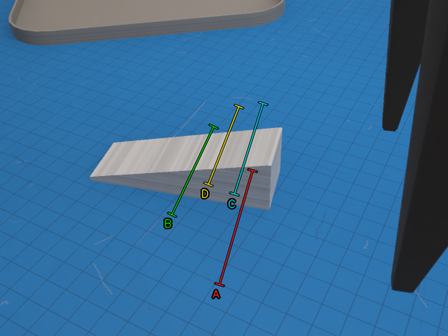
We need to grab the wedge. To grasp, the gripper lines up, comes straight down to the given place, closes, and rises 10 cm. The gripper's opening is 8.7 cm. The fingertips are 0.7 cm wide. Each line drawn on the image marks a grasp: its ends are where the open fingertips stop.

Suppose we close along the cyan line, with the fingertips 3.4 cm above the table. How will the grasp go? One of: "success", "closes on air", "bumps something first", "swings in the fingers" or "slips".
closes on air
